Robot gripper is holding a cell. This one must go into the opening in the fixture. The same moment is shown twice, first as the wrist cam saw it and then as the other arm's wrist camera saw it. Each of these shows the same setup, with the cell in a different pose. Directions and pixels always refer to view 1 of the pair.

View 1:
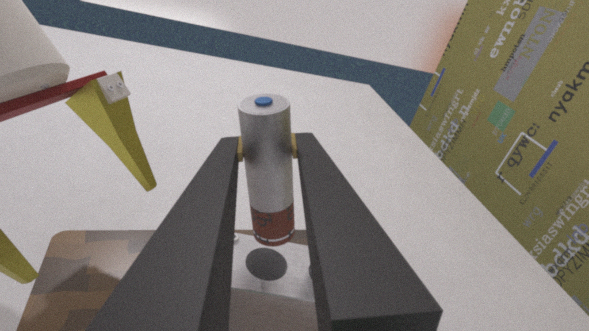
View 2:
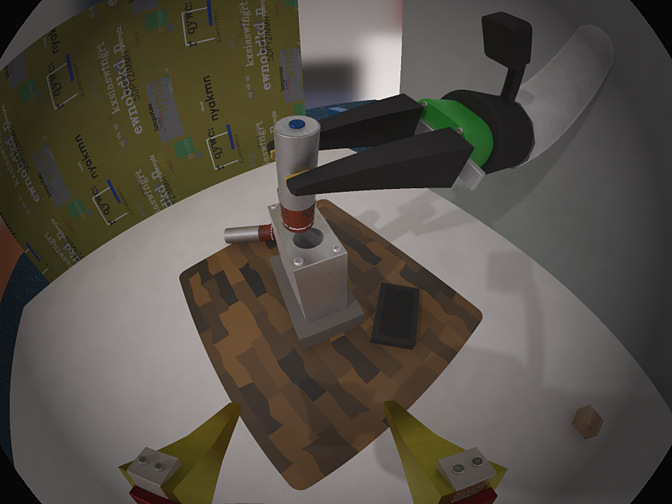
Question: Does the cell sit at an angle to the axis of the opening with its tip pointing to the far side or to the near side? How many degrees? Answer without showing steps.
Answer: 4° to the far side
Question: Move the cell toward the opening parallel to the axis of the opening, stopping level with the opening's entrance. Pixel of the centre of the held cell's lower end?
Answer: (267, 256)

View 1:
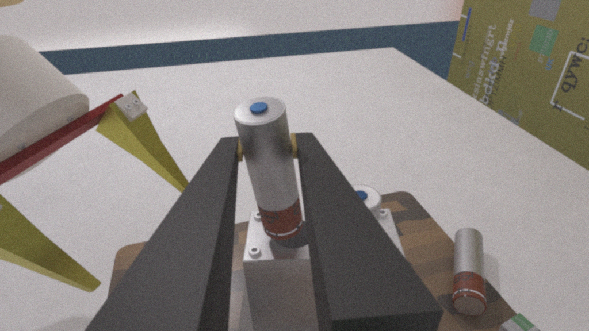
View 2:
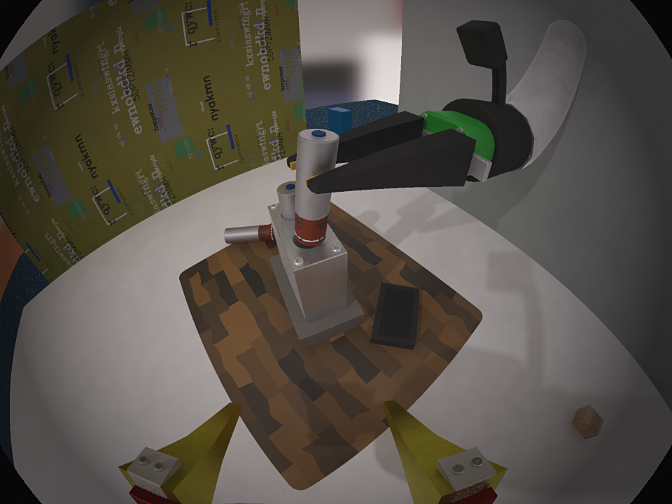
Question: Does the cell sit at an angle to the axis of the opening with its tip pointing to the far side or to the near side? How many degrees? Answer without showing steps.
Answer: 7° to the far side
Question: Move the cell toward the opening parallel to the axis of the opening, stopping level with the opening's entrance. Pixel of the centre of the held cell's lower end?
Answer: (283, 233)
